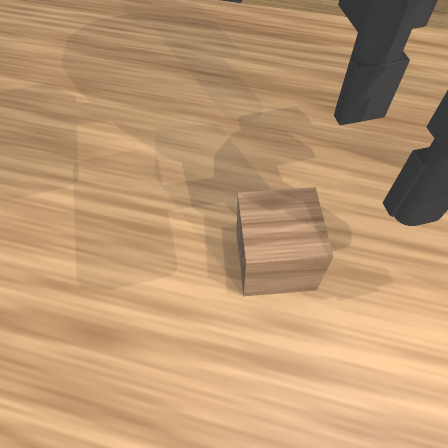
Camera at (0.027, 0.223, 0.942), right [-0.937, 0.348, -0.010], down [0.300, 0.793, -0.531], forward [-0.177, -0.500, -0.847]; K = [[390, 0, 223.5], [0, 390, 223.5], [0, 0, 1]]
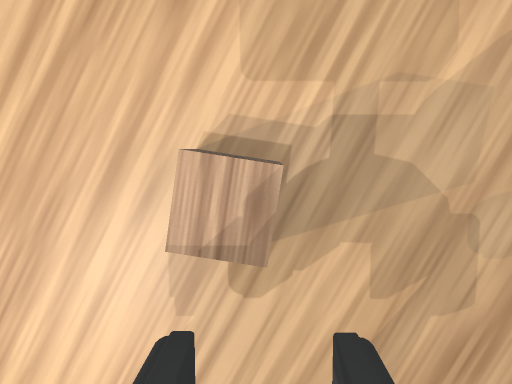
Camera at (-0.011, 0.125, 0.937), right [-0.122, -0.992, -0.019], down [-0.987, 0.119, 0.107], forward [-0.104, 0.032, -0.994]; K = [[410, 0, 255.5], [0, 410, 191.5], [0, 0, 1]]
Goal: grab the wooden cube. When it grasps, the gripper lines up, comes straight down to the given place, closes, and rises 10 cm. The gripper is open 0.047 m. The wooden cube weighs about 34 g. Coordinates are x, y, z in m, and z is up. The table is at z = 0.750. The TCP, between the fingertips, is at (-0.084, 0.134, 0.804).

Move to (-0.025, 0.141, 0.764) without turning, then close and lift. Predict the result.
It's held firmly, and lifts cleanly.

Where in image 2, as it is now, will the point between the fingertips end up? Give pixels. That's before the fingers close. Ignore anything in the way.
(228, 187)

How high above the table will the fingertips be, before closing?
0.014 m

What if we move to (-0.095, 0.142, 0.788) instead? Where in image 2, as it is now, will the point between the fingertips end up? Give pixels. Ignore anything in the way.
(246, 373)

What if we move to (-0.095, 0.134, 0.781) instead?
(266, 362)
